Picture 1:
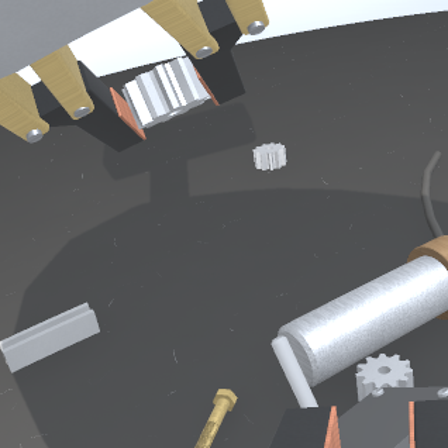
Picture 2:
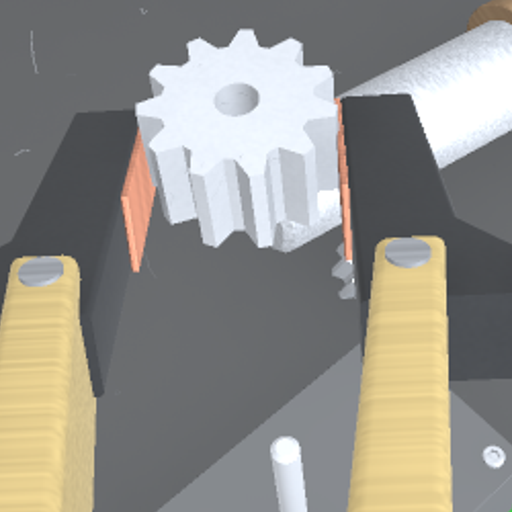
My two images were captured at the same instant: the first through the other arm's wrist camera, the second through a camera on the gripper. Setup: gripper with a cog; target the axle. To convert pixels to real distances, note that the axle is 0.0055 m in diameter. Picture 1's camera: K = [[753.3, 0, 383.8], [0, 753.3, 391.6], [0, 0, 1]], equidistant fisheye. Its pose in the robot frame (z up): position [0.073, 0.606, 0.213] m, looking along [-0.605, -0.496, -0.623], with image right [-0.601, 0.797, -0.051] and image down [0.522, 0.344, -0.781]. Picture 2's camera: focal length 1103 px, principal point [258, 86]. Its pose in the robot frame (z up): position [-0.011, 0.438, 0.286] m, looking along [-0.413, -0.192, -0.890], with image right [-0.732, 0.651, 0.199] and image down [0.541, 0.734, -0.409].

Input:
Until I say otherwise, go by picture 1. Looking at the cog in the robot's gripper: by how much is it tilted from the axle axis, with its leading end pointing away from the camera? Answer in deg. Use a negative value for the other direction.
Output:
0

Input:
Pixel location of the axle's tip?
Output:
[277, 338]

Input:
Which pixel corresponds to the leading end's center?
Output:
[175, 112]

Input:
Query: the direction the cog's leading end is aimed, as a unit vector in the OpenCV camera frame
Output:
[0.37, 0.86, 0.34]

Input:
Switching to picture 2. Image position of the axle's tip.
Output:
[284, 447]

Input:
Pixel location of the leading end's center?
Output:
[246, 172]

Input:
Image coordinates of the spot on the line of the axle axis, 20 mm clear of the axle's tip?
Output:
[277, 394]

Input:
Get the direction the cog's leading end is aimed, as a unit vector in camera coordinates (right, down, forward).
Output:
[0.08, 0.69, 0.72]

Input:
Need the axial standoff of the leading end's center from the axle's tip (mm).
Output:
80.3 mm

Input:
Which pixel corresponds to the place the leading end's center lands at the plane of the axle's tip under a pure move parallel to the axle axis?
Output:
[284, 446]

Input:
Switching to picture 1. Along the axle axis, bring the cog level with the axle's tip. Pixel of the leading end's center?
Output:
[277, 338]
